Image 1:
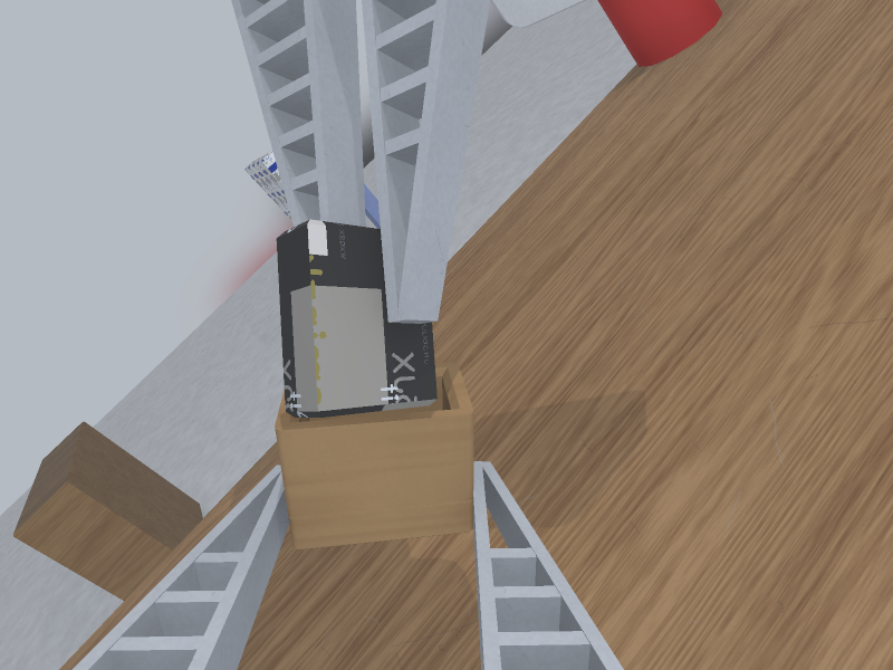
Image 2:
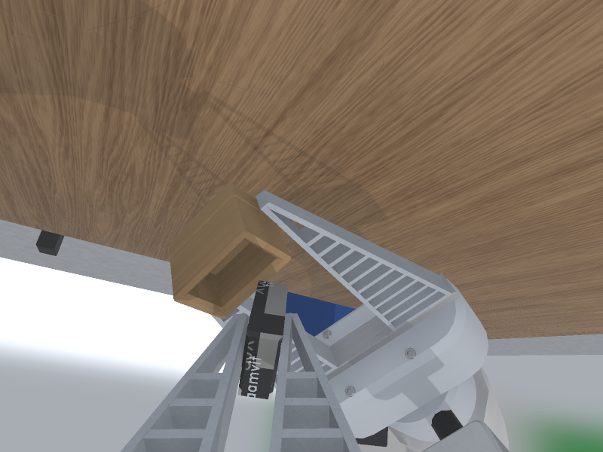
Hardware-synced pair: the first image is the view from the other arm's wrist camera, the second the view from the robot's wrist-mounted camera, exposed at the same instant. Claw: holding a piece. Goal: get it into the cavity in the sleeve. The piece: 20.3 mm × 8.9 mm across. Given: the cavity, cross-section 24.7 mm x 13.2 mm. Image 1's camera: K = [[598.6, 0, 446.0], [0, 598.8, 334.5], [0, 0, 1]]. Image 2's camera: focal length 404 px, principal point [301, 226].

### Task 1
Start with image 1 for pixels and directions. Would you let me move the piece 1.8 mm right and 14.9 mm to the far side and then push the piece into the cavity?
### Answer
No. Swing the piece's tail end 27° to the near side, pivoting on its leading end. Twist it 36° clockwise, as seen from its tail end. Then make that move, and push it straight in.
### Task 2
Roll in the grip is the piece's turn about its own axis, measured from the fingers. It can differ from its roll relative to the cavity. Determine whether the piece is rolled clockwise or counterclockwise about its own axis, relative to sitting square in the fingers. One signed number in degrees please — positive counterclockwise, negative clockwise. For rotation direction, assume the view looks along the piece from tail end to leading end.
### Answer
-11
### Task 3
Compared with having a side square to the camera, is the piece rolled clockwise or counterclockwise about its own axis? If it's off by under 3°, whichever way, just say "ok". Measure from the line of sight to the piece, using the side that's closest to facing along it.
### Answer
Counterclockwise
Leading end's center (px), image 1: [364, 411]
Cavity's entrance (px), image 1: [374, 392]
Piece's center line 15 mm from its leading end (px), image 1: [358, 308]
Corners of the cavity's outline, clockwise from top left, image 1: [304, 380], [441, 370], [451, 405], [297, 418]
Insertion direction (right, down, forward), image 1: [0.02, 0.92, 0.39]
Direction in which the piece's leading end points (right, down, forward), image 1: [0.07, 1.00, -0.07]
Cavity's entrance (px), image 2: [233, 278]
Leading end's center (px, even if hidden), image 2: [269, 309]
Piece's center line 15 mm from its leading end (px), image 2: [264, 340]
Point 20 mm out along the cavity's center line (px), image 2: [246, 334]
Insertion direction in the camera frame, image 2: [-0.30, -0.63, 0.72]
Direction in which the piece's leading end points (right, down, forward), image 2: [0.02, -0.37, 0.93]
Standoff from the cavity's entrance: 4.9 mm
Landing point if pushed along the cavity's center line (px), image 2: [265, 297]
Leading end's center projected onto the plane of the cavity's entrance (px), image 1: [367, 440]
